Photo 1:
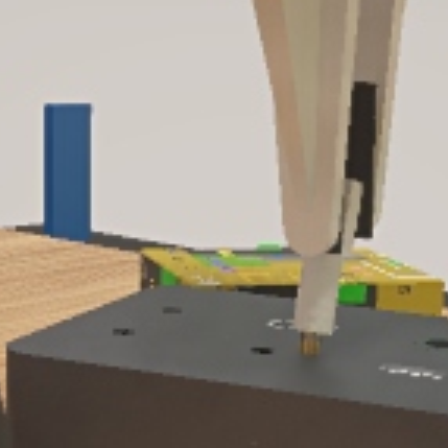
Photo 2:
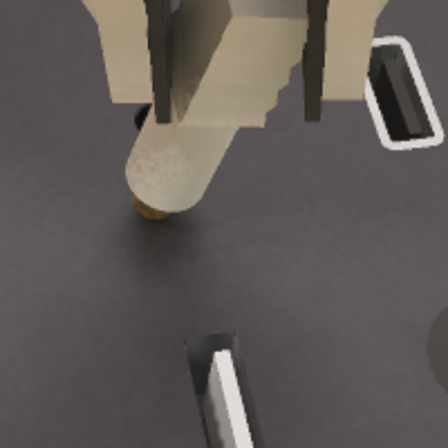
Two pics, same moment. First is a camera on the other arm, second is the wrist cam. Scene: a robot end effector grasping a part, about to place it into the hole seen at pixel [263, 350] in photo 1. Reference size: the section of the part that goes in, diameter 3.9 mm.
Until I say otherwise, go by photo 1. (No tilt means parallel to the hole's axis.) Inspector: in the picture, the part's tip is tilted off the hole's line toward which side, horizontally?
Left
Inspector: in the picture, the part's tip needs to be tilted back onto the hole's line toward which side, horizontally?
Right
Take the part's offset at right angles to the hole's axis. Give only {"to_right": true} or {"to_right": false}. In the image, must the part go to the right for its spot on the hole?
{"to_right": false}
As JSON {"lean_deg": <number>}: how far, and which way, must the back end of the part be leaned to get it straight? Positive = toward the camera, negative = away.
{"lean_deg": 10}
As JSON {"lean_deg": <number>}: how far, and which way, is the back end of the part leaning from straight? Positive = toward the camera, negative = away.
{"lean_deg": -10}
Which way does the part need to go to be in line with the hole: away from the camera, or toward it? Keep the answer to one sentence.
It needs to go away from the camera.
